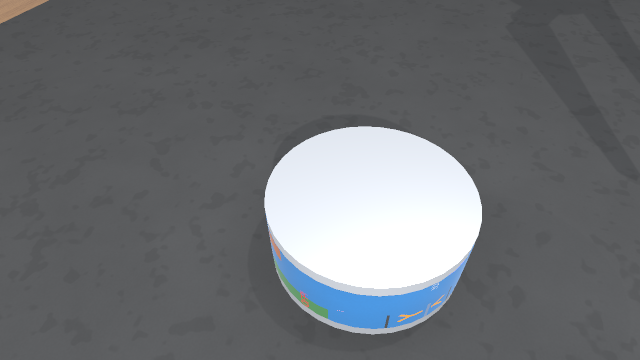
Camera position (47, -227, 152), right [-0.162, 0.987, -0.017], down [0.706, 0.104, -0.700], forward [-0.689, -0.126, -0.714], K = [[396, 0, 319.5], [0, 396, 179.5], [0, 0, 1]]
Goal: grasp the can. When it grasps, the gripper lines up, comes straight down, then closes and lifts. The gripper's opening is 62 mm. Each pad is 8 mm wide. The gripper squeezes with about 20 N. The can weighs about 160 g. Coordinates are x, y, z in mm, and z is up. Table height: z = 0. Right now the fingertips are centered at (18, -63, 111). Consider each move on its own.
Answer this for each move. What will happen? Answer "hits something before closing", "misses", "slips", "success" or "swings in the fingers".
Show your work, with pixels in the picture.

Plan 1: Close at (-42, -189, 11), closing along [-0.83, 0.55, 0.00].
Open fingertips: (413, 337) and (493, 233)
Their height above the table: 11 mm
Way in: clear.
The fingers overlap it by 24 mm from their tips.
They meet a corner or a slope.
That's too steep for friction to hold.
Answer: slips

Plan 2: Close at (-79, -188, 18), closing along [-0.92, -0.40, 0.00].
Open fingertips: (428, 154) and (496, 255)
Their height above the table: 18 mm
Way in: clear.
The fingers overlap it by 17 mm from their tips.
They meet a corner or a slope.
That's too steep for friction to hold.
Answer: slips
